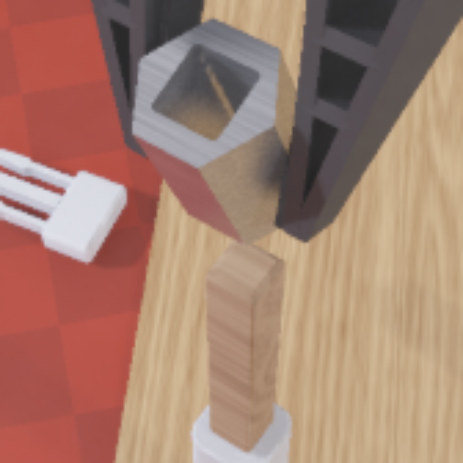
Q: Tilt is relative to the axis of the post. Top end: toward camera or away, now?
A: toward

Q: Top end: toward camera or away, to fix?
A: away

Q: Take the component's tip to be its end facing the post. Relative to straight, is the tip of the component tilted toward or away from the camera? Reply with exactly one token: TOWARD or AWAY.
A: AWAY

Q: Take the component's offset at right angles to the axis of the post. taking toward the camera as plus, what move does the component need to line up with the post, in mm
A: -3.7 mm

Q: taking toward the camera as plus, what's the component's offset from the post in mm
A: +3.7 mm

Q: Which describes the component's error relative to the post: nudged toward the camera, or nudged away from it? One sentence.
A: It's nudged toward the camera.

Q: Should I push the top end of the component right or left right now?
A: Right

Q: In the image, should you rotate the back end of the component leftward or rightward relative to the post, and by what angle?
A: Rightward, 14°

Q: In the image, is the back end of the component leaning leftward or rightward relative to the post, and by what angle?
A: Leftward, 14°
